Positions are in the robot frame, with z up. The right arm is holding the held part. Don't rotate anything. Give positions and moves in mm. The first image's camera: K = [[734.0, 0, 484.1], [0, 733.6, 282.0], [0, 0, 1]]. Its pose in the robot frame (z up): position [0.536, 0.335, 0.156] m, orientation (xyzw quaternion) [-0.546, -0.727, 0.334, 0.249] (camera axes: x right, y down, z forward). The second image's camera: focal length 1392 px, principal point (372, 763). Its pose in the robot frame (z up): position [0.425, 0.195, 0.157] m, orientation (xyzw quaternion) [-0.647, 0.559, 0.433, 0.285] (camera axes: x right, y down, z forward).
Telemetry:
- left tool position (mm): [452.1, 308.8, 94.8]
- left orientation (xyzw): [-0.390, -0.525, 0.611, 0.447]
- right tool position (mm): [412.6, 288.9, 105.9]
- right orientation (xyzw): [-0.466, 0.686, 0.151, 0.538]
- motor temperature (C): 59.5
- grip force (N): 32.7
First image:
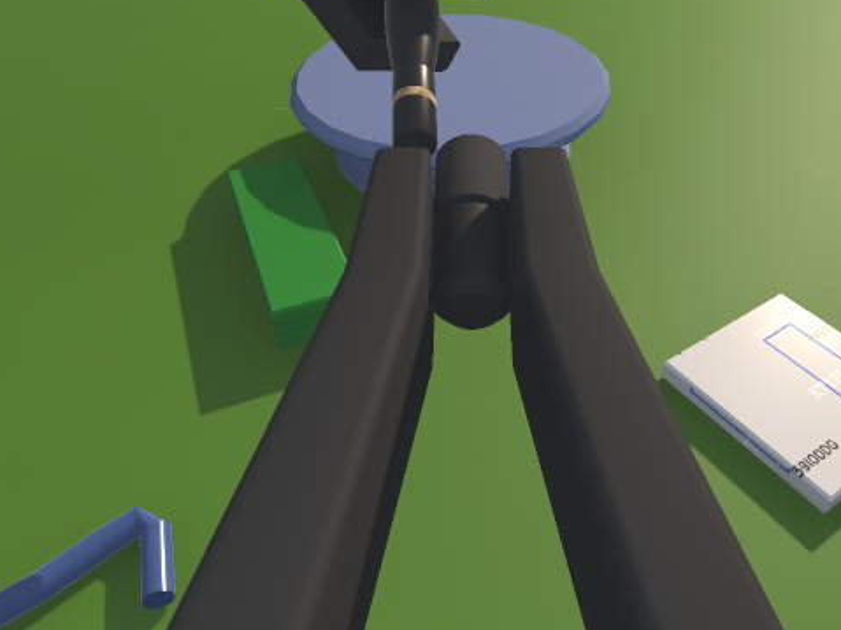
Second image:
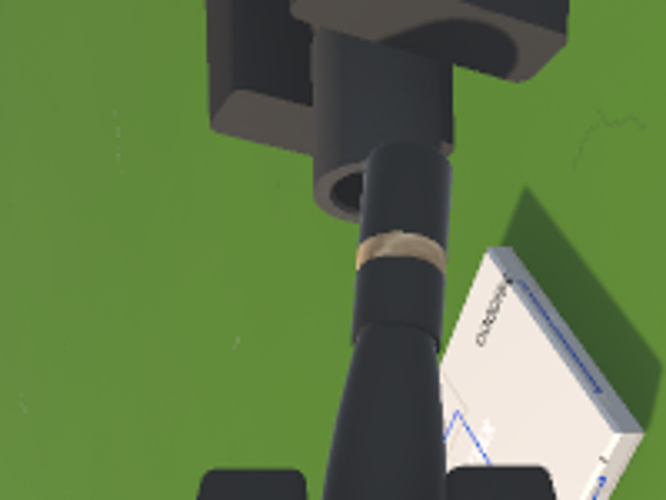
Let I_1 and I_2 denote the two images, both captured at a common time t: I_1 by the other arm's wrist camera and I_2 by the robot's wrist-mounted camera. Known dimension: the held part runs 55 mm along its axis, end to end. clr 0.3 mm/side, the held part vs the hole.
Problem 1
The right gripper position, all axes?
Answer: [412.6, 288.9, 105.9]

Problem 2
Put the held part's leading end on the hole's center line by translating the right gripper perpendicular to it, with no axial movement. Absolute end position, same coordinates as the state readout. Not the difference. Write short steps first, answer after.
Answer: Now at [412.6, 288.9, 105.9]
Move by [-2.8, 8.1, -1.7]
x: 412.6 - 2.8 = 409.8
y: 288.9 + 8.1 = 297.0
z: 105.9 - 1.7 = 104.2
Answer: [409.8, 297.0, 104.2]

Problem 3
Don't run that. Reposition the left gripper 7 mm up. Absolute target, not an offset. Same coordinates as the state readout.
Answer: [452.1, 308.8, 101.8]
